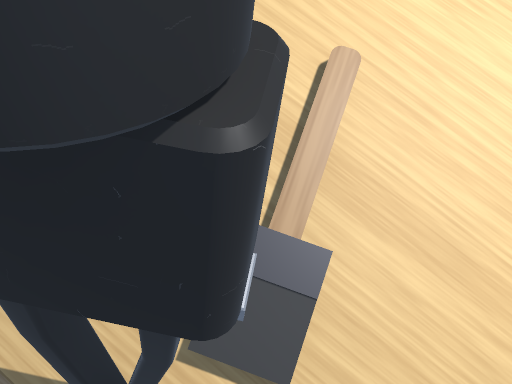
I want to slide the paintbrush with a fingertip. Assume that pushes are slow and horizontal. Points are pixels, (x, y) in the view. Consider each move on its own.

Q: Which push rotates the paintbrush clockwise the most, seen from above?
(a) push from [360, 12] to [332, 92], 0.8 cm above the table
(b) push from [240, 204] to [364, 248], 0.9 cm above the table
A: (b)
